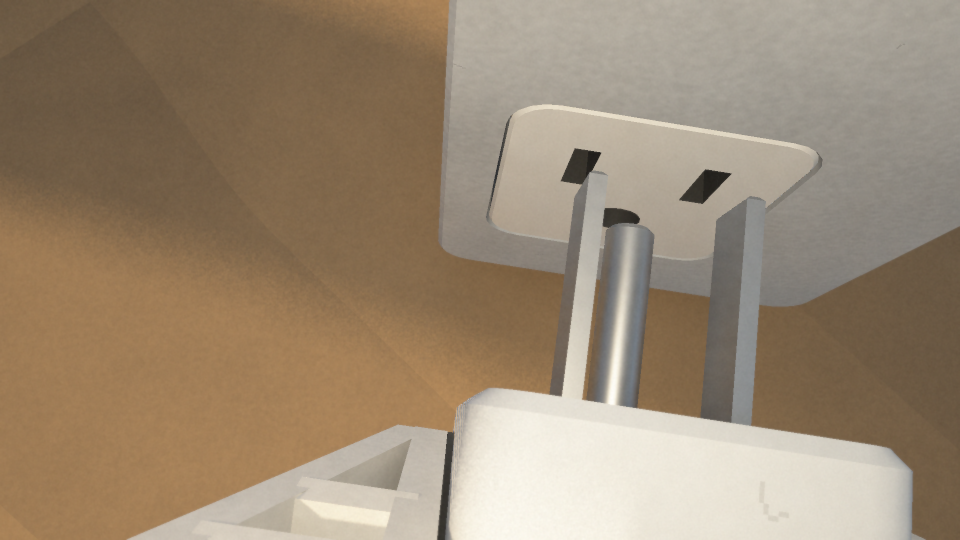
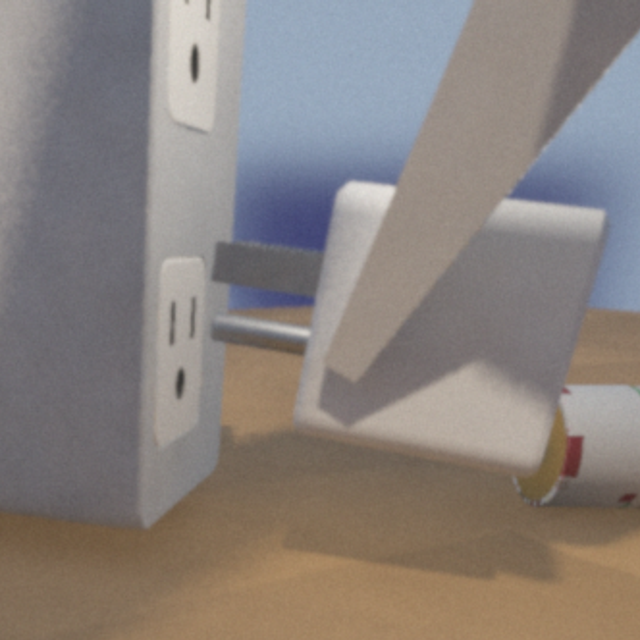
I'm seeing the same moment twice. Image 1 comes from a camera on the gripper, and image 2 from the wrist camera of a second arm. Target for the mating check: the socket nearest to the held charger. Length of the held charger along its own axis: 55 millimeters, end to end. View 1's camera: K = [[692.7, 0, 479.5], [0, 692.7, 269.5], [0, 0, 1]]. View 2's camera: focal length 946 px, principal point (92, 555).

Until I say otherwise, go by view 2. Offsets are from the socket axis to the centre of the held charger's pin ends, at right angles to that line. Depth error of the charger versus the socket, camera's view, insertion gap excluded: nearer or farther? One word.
nearer
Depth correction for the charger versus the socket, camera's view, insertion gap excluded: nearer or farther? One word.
farther
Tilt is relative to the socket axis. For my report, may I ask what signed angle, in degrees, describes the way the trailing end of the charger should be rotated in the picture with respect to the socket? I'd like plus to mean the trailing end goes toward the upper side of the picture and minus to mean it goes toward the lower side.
+6°
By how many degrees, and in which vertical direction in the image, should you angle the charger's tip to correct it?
6° down
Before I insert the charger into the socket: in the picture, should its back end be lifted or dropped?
Lifted
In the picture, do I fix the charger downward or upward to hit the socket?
Fix it downward in the picture.
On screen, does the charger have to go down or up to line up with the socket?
Down
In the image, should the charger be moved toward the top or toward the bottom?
Bottom
